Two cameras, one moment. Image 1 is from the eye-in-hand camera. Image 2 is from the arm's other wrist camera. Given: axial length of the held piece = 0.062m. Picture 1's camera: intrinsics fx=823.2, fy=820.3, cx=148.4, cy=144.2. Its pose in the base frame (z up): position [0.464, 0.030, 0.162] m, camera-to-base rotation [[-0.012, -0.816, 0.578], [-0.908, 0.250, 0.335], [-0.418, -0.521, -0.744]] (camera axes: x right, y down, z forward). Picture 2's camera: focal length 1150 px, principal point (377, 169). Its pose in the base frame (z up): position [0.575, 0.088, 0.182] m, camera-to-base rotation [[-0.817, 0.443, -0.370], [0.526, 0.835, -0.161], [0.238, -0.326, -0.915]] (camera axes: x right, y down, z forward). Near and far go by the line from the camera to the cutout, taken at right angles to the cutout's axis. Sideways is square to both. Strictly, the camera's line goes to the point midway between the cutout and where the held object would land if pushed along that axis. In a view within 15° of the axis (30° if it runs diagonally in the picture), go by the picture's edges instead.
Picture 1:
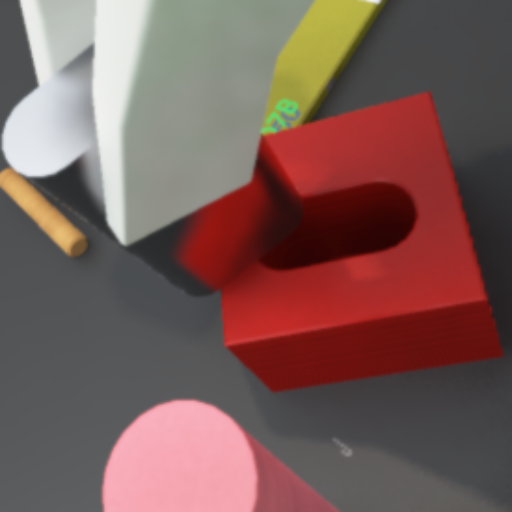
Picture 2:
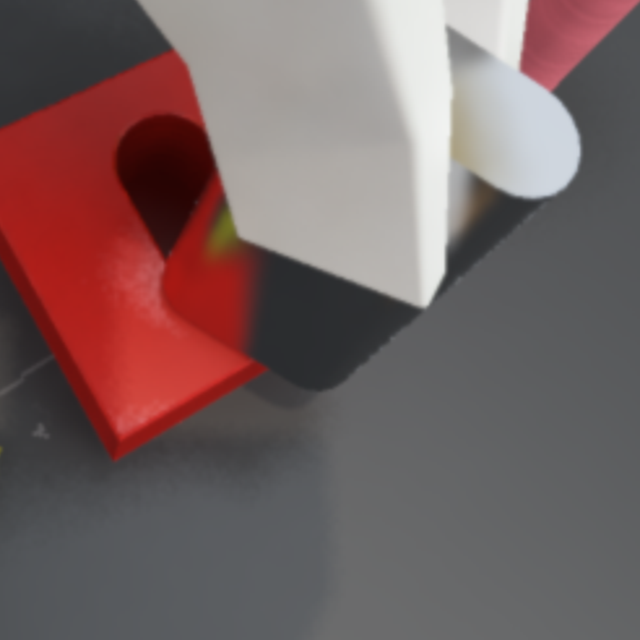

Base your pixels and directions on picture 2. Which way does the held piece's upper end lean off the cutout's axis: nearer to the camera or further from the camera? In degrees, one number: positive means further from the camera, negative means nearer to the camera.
9
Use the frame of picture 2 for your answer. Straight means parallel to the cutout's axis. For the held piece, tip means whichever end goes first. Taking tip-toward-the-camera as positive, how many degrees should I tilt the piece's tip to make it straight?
-9 degrees
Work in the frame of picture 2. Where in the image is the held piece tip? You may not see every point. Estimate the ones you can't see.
(261, 313)
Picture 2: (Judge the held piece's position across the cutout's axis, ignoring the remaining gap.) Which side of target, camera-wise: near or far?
Near.
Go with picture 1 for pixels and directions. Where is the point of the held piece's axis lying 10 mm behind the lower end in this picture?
(220, 220)
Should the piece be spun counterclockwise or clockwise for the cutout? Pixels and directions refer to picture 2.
Clockwise
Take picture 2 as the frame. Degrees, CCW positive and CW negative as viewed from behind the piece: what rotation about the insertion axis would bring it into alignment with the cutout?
-28°
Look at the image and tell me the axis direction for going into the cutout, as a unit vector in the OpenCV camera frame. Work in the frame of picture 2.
[-0.24, 0.33, 0.91]
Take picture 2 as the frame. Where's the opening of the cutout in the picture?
(196, 210)
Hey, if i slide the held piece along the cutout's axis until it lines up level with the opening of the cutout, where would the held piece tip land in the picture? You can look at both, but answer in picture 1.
(240, 243)
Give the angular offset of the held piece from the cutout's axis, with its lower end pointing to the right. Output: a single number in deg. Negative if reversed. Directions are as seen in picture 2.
-3
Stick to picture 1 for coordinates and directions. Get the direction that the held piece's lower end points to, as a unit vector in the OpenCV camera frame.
[0.37, 0.39, 0.84]
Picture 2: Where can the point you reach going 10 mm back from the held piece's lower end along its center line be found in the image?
(282, 287)
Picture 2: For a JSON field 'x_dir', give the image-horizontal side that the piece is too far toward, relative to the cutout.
right
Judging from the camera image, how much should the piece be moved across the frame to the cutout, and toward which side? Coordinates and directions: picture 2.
14 mm toward the left
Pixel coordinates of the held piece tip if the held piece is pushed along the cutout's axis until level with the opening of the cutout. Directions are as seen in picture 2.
(259, 317)
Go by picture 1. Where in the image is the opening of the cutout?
(329, 224)
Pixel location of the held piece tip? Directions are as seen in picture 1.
(235, 237)
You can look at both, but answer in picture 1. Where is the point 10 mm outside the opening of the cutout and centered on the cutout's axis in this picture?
(314, 198)
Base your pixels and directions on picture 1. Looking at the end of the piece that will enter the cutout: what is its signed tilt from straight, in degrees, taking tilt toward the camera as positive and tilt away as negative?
-10°
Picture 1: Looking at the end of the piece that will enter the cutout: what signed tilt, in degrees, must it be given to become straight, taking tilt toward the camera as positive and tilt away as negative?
10°
